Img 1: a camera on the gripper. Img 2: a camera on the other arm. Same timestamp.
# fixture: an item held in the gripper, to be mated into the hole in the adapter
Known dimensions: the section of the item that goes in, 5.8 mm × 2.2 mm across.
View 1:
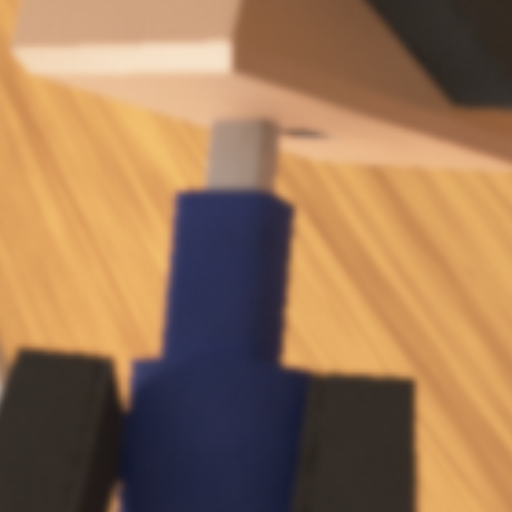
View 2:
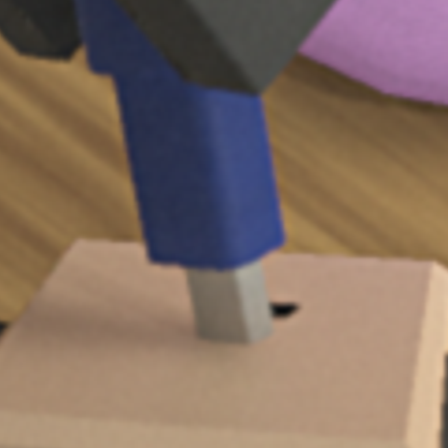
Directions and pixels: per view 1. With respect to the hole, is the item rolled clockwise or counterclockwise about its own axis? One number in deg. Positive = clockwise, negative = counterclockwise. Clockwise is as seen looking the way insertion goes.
27.9
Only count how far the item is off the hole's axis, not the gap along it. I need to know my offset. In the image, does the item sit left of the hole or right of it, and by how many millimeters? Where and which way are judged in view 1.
Left of it, 4.9 mm
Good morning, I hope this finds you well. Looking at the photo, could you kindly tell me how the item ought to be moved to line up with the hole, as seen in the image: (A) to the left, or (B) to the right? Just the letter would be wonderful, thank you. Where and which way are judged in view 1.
B
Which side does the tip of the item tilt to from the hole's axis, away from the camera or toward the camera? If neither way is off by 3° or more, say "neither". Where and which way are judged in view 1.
Away
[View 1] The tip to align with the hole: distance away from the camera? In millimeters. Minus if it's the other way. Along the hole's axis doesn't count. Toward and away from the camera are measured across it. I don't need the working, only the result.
3.9
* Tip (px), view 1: [243, 122]
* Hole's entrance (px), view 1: [303, 134]
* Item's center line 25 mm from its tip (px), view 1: [214, 444]
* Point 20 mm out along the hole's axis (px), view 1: [254, 379]
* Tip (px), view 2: [233, 336]
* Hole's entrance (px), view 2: [251, 309]
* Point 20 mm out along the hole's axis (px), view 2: [252, 32]
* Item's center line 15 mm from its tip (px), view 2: [192, 122]
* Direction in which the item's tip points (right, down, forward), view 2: [0.12, 0.97, 0.23]
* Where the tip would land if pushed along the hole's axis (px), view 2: [233, 343]
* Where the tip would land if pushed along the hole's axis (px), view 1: [244, 115]
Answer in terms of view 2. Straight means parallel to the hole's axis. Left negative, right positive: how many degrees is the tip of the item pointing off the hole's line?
9.8°
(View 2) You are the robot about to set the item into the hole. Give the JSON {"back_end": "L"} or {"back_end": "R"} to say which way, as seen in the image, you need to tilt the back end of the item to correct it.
{"back_end": "R"}
